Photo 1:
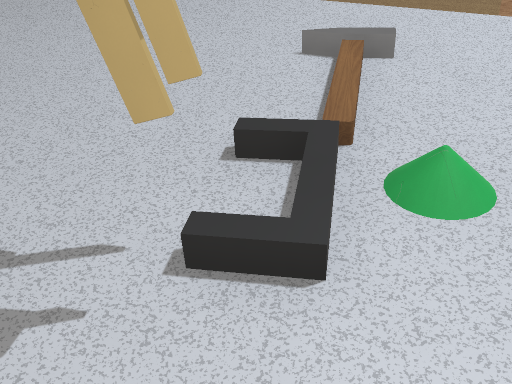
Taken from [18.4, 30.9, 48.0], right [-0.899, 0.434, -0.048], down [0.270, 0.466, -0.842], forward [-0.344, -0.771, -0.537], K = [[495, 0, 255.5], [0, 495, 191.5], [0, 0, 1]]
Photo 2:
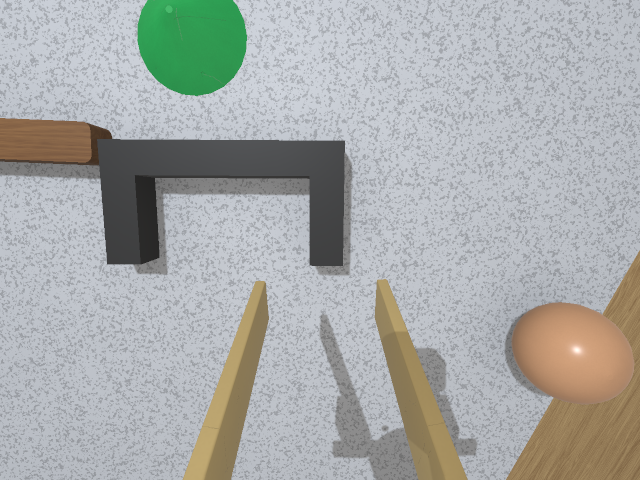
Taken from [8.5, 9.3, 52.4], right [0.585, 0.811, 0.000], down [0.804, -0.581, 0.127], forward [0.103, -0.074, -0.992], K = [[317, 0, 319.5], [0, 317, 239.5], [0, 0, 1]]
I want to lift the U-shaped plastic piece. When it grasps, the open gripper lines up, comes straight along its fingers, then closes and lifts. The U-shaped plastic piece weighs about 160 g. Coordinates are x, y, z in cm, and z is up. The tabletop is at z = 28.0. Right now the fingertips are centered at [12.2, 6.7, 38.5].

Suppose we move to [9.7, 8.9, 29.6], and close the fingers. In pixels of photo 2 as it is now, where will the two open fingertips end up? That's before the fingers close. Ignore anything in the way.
[291, 216] and [359, 215]

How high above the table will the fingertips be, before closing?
1.6 cm

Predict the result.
It's held firmly, and lifts cleanly.

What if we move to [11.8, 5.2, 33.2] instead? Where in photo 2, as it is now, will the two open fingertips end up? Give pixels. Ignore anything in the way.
[258, 282] and [337, 281]

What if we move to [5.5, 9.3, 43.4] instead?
[165, 112] and [346, 109]

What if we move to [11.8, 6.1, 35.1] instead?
[264, 283] and [351, 282]

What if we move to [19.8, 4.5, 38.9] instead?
[325, 455] and [428, 454]
